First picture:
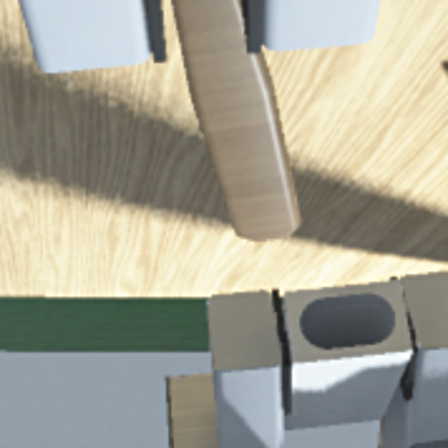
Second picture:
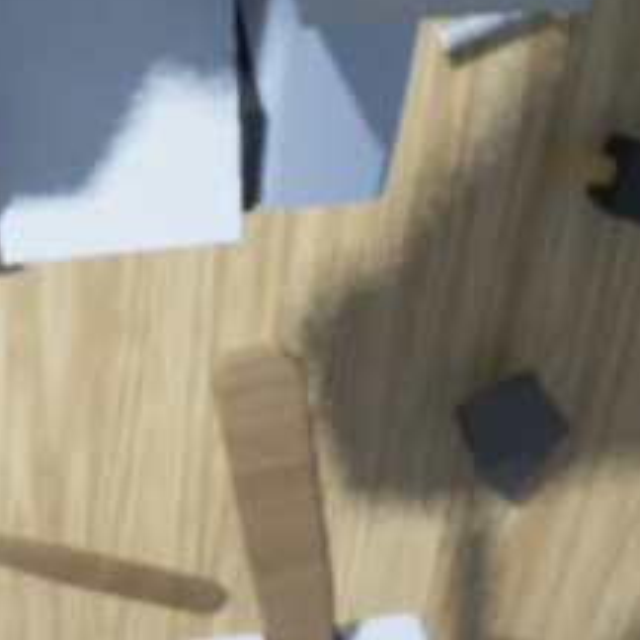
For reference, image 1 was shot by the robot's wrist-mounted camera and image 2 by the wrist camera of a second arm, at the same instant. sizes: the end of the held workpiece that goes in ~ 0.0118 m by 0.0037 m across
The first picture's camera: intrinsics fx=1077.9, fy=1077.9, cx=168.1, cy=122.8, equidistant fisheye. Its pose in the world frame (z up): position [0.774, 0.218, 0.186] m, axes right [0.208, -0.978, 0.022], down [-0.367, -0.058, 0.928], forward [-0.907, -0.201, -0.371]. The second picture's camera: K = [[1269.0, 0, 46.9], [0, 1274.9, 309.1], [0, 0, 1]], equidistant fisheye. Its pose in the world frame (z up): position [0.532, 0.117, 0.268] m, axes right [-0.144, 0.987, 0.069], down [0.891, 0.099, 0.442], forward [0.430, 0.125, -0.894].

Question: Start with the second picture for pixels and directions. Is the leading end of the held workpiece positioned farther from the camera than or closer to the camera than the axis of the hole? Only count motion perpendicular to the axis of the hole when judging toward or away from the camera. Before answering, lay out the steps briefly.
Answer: The second picture: leading end at (253, 350), hole at (116, 209)
The first picture: leading end at (269, 234), hole at (347, 321)
Let g be the gap along the axis, d the offset away from the second picture's camera, and s the offset to the right in the second picture
s ≈ 14.7 mm
In the second picture it looks 18.5 mm out along the axis: 0.84 g - 0.54 d + 0.04 s = 18.5
In the first picture it looks 11.4 mm out along the axis: 0.37 g + 0.83 d - 0.42 s = 11.4
Solving: g = 27.2 mm, d = 9.1 mm
Final answer: Farther

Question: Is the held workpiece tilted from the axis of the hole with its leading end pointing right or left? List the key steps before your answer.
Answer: Leading end at (253, 350)
50 mm back along its center line: (296, 602)
If it were straight, that would be at (251, 611)
The difference has a component of 45.4 px right
At about 6.67 px/mm, that's 45.4 / 6.67 = 6.8 mm
Its tail end leans asin(6.8 / 50) = 8° that way, so its leading end points left
Final answer: Left

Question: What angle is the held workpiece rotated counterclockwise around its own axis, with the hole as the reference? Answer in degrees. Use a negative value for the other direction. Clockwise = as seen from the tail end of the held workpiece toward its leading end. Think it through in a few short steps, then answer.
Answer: Across its leading end, its midline runs from (225, 356) to (281, 344)
Matched to the hole, that would run from (225, 356) to (281, 344)
So it's rolled about 0°
Final answer: 0
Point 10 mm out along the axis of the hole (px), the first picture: (352, 302)
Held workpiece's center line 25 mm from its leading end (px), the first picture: (252, 167)
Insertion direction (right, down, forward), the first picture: [0.06, 0.53, 0.85]
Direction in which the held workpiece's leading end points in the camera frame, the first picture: [0.19, 0.51, 0.84]
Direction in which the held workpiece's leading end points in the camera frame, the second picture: [-0.24, -0.77, -0.59]
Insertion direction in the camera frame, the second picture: [-0.10, -0.80, -0.60]
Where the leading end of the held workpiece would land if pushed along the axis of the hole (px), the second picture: (251, 158)
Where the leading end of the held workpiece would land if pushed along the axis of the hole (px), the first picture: (266, 293)
